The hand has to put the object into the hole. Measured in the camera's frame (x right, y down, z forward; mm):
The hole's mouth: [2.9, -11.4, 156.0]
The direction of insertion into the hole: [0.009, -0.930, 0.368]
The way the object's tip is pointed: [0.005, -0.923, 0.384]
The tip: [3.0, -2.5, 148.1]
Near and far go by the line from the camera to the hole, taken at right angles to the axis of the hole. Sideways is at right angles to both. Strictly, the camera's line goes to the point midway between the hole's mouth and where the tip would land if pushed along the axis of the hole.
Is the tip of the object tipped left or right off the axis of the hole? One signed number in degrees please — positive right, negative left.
0
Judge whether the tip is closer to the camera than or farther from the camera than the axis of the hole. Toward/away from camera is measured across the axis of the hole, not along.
closer
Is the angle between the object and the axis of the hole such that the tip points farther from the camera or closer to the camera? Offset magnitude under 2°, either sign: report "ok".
ok
